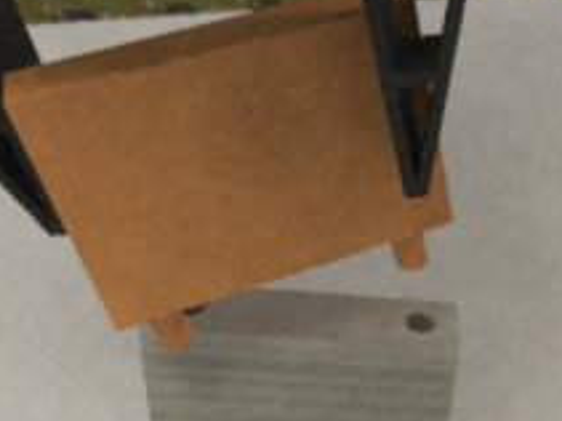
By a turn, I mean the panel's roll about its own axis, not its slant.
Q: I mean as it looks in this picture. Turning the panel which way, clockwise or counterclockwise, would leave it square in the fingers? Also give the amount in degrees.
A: clockwise, 23°
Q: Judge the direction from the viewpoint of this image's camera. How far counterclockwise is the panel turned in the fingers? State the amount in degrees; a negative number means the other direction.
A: 23
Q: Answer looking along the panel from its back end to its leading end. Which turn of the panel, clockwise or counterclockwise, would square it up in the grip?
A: clockwise
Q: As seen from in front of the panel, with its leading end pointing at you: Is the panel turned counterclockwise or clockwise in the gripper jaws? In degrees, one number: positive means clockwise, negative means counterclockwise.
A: 23
